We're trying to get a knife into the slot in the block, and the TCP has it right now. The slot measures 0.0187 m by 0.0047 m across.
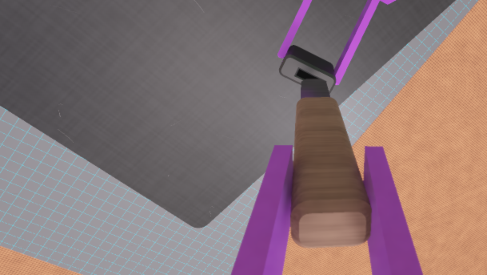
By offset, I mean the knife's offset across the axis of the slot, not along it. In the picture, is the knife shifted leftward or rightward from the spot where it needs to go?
It's shifted rightward.

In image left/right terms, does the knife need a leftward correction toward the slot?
Yes

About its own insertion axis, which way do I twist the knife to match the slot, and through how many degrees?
Clockwise, through 27 degrees.

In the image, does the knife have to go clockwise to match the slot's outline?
Yes.

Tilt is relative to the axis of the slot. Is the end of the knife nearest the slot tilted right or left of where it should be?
left

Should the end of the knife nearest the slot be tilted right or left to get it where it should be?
right

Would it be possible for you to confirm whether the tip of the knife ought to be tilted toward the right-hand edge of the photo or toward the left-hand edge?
It ought to be tilted toward the right-hand edge.

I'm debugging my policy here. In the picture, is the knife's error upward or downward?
Upward
